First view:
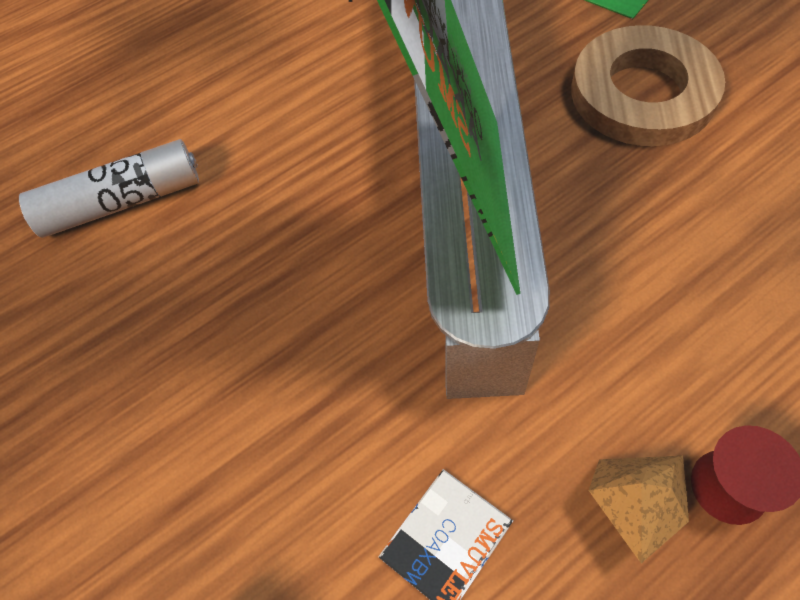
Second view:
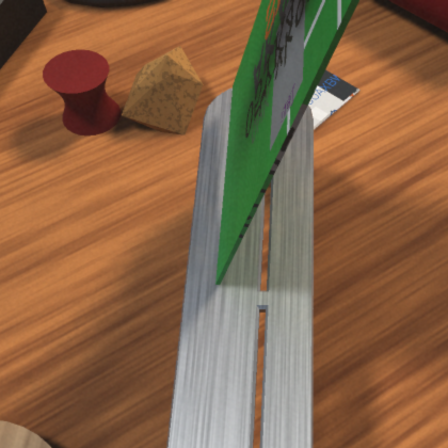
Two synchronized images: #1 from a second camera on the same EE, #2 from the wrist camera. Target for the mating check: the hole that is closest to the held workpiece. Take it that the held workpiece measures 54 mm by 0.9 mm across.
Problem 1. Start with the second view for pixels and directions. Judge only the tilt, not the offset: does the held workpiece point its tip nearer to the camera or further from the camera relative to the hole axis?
Further
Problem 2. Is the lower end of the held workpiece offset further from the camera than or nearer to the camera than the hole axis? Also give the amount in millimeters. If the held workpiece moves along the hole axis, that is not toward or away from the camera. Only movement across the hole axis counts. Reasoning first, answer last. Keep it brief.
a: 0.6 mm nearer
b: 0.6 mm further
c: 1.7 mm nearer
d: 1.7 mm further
The second view: tip at (226, 179), hole at (267, 190)
The first view: tip at (506, 200), hole at (466, 209)
Let g be the gap along the axis, d the offset away from the second view's camera, and s the offset to the right in the second view
s ≈ -8.9 mm
In the second view it looks 3.1 mm out along the axis: 0.66 g + 0.75 d + 0.03 s = 3.1
In the first view it looks 2.3 mm out along the axis: 0.6 g - 0.78 d - 0.2 s = 2.3
Solving: g = 3.1 mm, d = 1.7 mm
=> d
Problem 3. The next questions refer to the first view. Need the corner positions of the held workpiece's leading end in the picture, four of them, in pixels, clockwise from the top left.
(494, 127), (497, 126), (520, 289), (516, 290)
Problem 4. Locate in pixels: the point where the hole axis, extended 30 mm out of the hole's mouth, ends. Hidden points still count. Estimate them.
(470, 118)
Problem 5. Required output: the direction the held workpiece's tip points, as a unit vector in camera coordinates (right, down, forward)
[0.39, 0.53, 0.76]
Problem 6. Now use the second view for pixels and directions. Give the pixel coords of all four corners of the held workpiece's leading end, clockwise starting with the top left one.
(232, 90), (235, 91), (220, 279), (215, 279)
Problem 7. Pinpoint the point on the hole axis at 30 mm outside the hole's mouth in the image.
(258, 86)
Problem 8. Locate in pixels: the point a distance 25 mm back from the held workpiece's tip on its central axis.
(254, 108)
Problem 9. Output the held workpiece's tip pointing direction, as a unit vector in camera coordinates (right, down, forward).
[-0.38, 0.39, 0.84]
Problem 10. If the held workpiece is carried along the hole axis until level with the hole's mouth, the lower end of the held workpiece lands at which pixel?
(227, 188)
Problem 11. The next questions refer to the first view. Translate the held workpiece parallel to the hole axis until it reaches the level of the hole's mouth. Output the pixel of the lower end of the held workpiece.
(505, 208)
